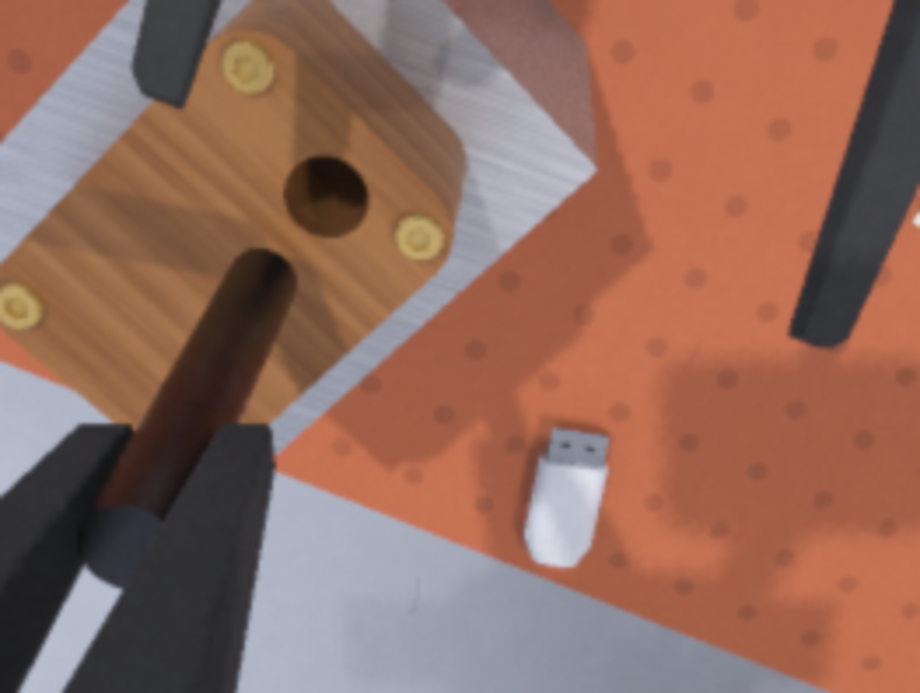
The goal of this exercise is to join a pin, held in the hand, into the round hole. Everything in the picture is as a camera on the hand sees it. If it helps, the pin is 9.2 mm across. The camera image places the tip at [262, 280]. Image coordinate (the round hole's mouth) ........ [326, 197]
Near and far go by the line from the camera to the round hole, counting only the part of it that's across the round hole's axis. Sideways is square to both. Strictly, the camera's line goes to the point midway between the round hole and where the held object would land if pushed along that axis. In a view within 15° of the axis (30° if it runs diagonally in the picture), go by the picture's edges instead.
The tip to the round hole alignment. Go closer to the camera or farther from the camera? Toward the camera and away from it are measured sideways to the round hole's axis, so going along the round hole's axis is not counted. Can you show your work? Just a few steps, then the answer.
Tip at [262, 280], round hole at [326, 197]
Gap along the axis ≈ 8.7 mm
Pushed straight in, it lands at [274, 257]
Its miss has a component of 76.8 px farther from the camera
Scale that way ≈ 6.86 px/mm
Offset = 76.8 / 6.86 = 11.2 mm
Answer: Closer
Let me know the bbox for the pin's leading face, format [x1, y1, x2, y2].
[227, 247, 297, 312]
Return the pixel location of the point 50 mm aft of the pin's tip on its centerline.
[169, 466]
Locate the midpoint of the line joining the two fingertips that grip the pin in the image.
[180, 441]
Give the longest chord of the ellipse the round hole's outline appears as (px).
88 px
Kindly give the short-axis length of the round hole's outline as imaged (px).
80 px
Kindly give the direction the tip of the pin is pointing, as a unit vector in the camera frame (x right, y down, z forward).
[0.00, -0.49, 0.87]
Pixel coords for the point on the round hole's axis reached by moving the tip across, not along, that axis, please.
[316, 218]
